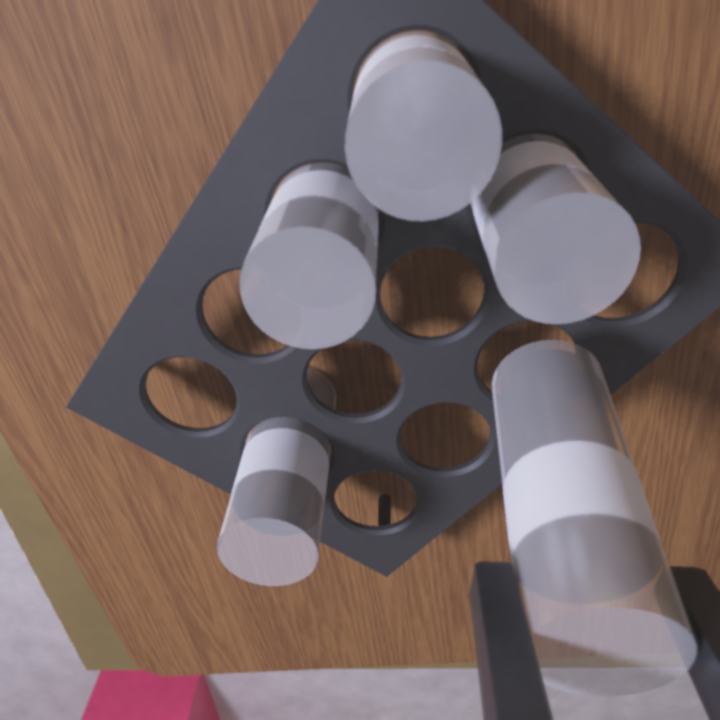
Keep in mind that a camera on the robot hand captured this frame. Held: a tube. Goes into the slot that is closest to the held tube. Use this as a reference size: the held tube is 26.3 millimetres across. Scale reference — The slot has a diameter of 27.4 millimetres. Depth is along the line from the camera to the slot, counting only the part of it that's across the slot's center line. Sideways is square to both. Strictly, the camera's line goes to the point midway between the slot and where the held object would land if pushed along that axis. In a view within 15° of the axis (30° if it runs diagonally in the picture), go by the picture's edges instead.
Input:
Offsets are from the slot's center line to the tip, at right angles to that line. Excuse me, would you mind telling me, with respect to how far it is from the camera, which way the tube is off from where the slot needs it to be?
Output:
Too near the camera
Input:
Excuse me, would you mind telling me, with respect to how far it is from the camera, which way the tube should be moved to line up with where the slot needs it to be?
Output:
Farther from the camera
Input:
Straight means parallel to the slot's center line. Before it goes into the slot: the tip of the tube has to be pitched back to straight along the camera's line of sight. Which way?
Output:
Away from the lens
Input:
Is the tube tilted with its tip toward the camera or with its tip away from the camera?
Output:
It's tilted 2° with its tip toward the camera.
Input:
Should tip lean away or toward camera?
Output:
away
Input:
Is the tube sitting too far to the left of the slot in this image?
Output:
No
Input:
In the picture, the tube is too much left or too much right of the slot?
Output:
Too much right
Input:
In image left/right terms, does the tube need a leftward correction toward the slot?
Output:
Yes
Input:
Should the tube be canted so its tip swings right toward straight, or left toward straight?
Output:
Left
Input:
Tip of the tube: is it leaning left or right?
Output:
Right.
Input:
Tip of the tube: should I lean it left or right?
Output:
Left.
